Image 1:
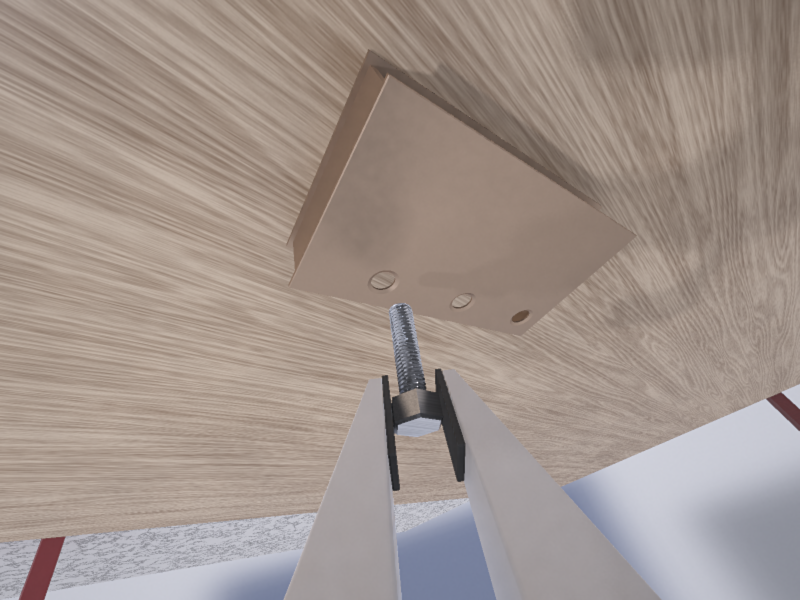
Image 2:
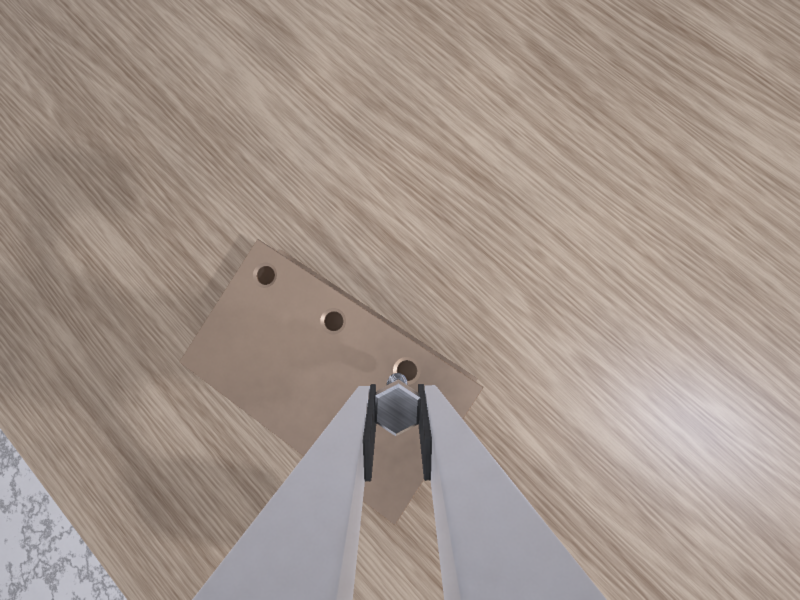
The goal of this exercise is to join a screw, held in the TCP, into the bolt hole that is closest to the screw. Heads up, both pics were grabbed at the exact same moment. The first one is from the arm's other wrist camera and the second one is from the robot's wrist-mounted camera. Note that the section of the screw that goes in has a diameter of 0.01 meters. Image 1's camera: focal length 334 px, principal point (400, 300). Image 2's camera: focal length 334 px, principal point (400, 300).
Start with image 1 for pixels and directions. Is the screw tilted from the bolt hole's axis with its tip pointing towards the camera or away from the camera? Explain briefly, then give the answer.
If it were straight, the screw would be seen about 51° from end-on
It's seen about 49° from end-on
Its back end leans 51 - 49 = 2° towards the camera, so its tip points away from the camera
So: away
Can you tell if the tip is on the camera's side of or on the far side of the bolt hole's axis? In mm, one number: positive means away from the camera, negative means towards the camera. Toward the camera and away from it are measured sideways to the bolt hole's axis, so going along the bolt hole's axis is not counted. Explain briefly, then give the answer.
Tip at (400, 310), bolt hole at (383, 282)
Gap along the axis ≈ 20.6 mm
Pushed straight in, it lands at (389, 276)
Its miss has a component of 3.7 px towards the camera
Scale that way ≈ 1.51 px/mm
Offset = 3.7 / 1.51 = 2.5 mm
So: -2.5
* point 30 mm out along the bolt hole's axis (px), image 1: (399, 333)
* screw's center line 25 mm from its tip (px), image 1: (408, 360)
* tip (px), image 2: (397, 382)
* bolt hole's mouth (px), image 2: (406, 370)
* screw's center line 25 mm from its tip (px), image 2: (397, 394)
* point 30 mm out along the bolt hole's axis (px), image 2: (400, 379)
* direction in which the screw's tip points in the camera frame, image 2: [-0.01, 0.06, 1.00]
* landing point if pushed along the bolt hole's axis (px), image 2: (401, 376)
